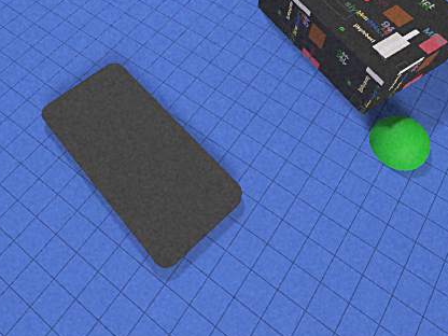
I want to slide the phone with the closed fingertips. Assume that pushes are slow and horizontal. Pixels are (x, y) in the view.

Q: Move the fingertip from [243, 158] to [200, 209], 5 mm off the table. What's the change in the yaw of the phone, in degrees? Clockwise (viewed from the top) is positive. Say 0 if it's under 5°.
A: 20
